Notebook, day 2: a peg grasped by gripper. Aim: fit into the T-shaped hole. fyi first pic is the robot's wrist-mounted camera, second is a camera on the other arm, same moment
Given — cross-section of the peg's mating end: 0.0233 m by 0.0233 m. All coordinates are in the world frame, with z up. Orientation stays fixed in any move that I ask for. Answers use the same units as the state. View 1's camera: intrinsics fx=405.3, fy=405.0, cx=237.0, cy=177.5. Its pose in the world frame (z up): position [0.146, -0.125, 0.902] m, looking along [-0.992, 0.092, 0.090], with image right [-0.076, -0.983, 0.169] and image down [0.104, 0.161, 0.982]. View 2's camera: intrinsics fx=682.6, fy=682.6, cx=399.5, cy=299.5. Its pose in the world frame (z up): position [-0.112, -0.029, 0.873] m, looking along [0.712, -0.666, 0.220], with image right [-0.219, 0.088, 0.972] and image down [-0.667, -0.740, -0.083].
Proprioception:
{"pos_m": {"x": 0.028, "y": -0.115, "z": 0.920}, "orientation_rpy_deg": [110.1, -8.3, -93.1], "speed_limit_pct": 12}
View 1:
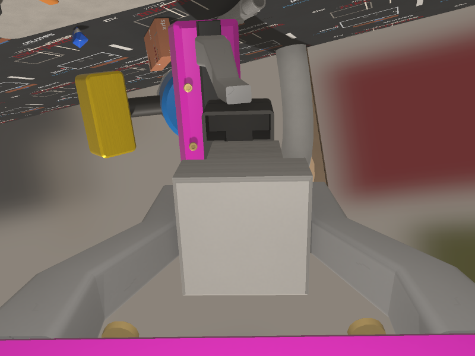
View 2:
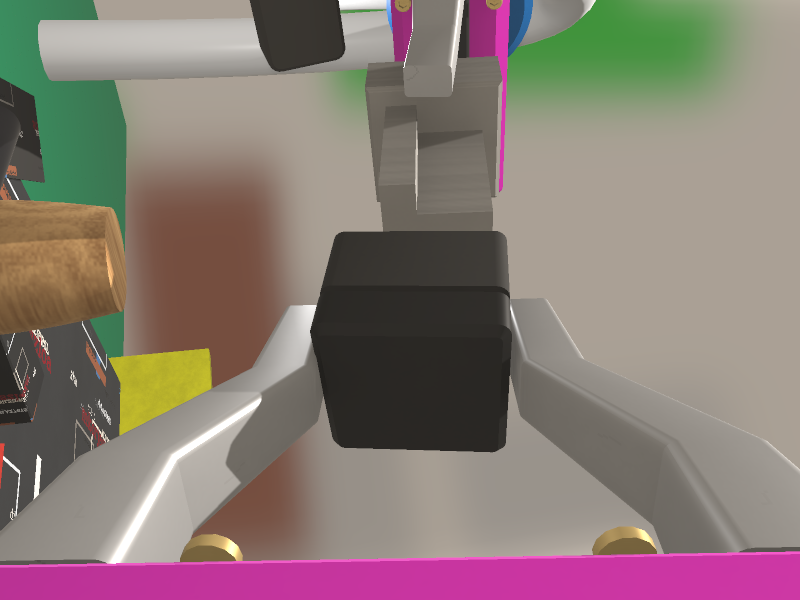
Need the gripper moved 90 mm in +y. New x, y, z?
{"x": 0.028, "y": -0.025, "z": 0.920}
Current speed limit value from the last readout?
12%
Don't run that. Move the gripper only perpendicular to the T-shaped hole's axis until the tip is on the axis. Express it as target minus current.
{"x": 0.001, "y": 0.003, "z": -0.002}
